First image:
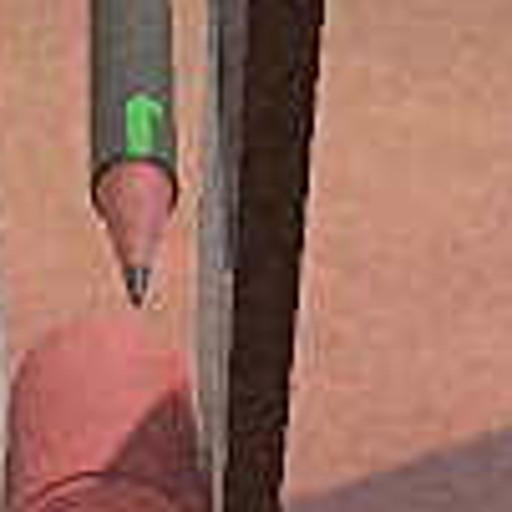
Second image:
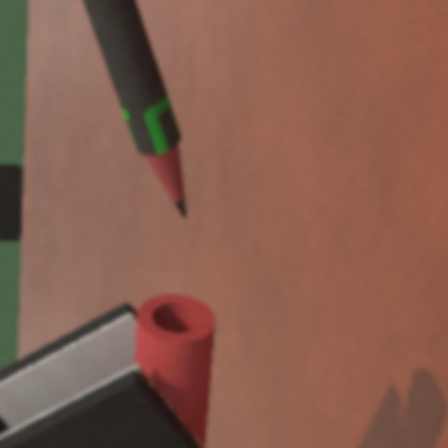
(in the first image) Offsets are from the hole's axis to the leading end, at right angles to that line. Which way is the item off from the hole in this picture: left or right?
right
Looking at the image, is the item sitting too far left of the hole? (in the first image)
No
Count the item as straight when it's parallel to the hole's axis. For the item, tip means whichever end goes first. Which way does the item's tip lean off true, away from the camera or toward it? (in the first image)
Away
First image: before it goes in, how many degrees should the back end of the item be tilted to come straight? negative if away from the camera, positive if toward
-19°
